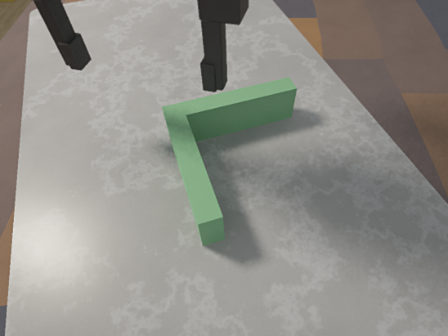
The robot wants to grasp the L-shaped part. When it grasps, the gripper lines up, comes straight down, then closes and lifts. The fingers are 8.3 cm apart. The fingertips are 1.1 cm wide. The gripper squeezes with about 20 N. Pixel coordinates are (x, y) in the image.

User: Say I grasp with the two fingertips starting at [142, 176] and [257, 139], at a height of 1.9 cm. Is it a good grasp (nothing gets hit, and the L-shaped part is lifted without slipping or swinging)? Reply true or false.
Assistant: true
